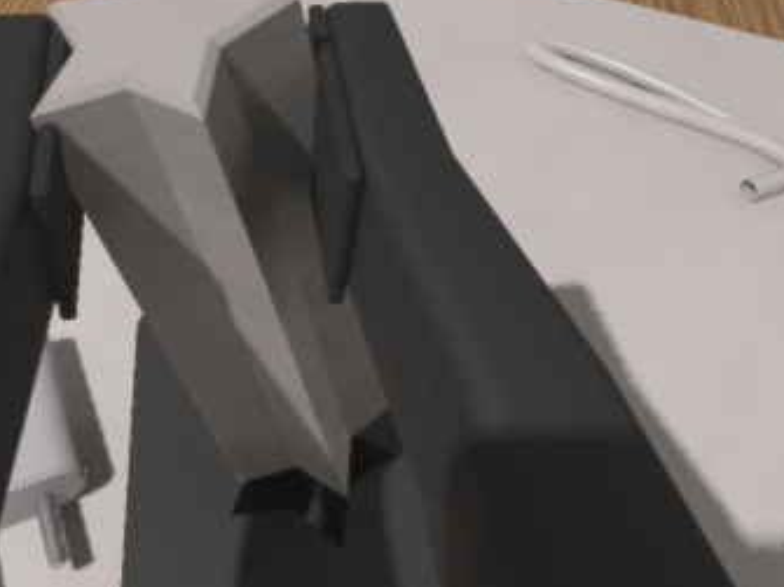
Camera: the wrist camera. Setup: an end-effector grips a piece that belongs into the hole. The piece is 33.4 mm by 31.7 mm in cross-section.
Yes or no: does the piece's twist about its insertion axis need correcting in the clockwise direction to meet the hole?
Yes
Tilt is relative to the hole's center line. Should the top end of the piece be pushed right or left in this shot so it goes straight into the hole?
Right.
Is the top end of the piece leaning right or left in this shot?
Left.
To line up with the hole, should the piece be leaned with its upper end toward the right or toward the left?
Its upper end should be leaned toward the right.
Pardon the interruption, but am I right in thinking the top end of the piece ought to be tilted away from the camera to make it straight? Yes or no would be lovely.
Yes
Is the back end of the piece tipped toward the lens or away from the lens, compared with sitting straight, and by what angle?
Toward the lens, 3.4°
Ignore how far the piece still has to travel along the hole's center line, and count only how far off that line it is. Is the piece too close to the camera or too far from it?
Too far
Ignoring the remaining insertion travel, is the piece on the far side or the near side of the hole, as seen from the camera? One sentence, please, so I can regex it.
It is on the far side.
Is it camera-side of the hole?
No.
